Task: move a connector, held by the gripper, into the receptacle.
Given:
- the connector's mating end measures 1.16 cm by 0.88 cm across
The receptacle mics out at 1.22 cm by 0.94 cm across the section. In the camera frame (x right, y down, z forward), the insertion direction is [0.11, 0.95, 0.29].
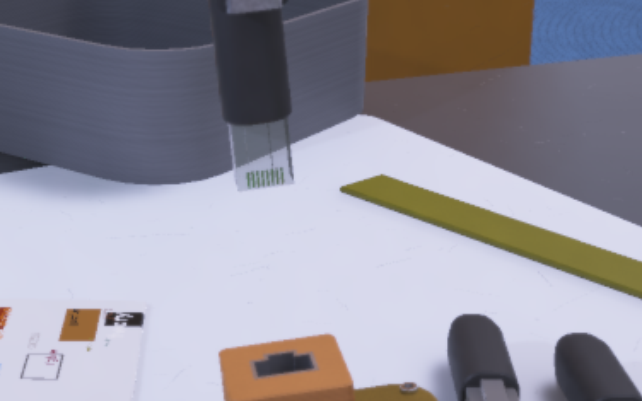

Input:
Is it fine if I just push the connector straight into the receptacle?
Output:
Yes. It's lined up and straight, so push it straight in.
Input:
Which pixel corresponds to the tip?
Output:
(264, 183)
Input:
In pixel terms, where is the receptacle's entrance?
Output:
(283, 365)
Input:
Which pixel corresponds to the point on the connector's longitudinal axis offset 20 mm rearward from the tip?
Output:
(254, 90)
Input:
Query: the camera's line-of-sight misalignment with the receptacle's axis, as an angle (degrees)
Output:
63°
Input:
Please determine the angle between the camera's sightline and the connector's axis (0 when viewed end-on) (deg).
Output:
70°
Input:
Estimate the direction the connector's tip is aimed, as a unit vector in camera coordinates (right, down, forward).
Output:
[0.11, 0.95, 0.29]
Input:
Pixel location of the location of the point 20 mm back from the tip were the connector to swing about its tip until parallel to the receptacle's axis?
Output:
(254, 90)
